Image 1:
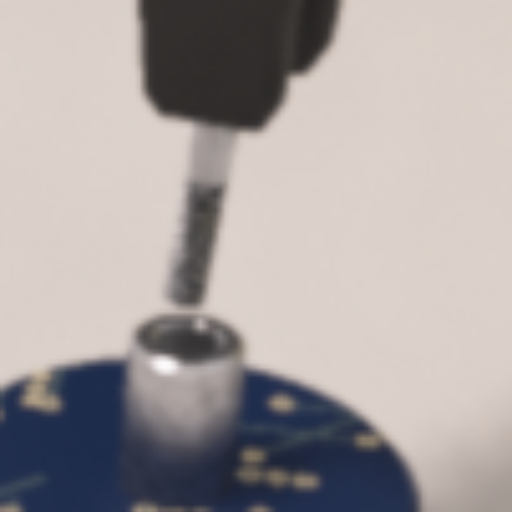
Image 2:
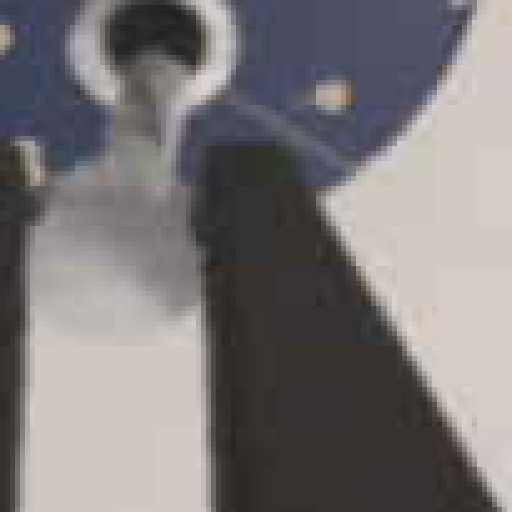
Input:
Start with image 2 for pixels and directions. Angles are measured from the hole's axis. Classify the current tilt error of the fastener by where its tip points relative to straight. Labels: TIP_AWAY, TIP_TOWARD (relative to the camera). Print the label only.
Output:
TIP_AWAY
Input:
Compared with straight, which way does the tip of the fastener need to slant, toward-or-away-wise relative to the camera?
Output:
Toward the camera
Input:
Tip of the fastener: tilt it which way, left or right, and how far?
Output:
6° to the left
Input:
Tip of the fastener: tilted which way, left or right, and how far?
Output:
6° to the right
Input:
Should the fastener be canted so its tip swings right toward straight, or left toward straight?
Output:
Left
